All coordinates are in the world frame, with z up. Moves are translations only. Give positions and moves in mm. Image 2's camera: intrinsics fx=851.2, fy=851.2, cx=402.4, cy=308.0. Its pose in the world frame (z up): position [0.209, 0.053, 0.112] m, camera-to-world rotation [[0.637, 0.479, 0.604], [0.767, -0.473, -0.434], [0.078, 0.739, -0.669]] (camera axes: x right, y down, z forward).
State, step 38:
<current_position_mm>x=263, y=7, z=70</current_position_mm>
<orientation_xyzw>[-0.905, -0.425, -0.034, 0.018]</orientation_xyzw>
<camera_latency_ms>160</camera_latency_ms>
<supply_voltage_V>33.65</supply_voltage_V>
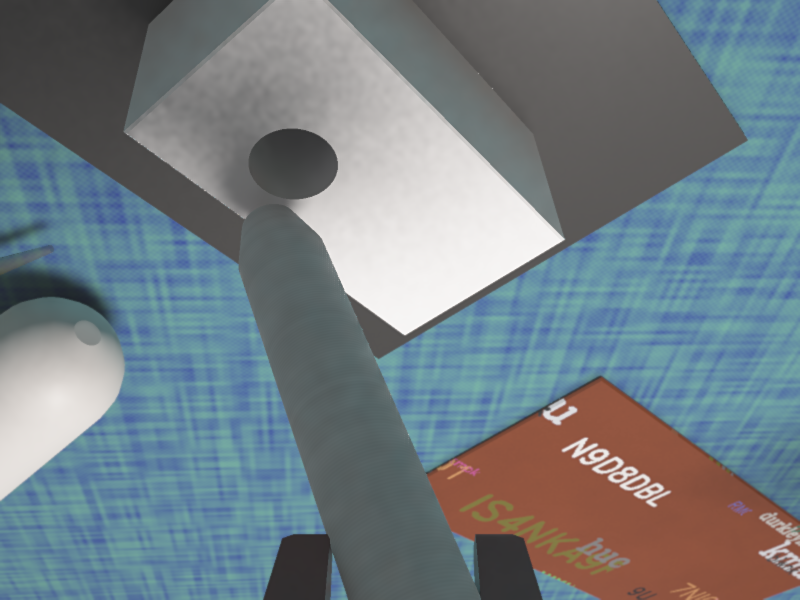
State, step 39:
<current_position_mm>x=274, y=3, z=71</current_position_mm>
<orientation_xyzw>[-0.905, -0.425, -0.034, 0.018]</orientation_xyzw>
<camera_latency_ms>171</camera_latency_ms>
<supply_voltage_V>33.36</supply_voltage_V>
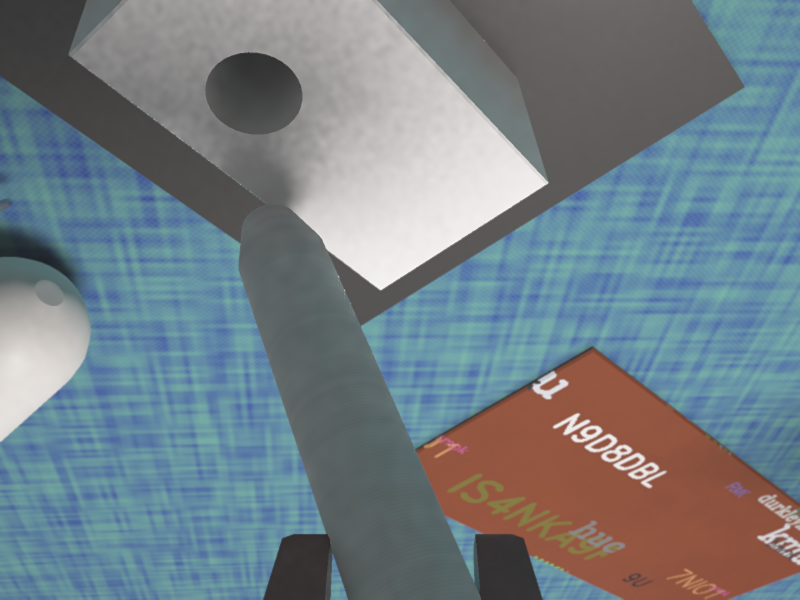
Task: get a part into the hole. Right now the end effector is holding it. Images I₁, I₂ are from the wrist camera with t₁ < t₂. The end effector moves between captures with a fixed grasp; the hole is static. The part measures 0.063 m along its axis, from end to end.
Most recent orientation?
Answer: [-0.905, -0.425, -0.034, 0.018]

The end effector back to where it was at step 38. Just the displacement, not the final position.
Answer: x=-11, y=4, z=-1

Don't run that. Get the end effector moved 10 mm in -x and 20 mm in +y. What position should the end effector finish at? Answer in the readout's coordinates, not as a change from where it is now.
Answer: x=264, y=23, z=71
